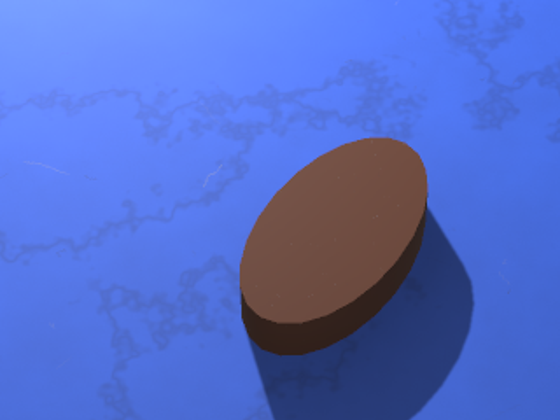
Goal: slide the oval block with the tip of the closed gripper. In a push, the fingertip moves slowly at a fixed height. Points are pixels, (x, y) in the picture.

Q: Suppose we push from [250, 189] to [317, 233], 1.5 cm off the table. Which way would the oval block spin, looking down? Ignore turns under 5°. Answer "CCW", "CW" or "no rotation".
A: no rotation
